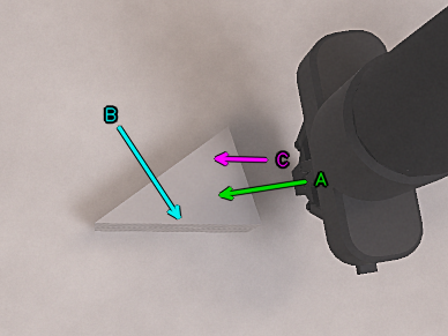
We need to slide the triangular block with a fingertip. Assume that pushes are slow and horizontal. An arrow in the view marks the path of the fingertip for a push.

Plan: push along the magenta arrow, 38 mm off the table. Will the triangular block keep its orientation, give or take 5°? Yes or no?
No
